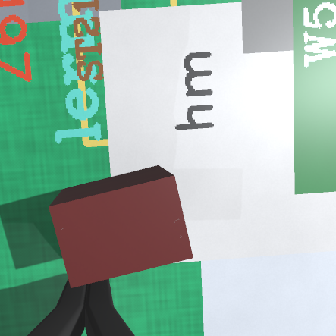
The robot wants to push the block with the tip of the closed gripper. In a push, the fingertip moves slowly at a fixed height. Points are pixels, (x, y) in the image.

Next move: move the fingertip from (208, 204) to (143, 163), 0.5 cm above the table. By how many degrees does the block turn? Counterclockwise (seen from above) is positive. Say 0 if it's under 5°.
37
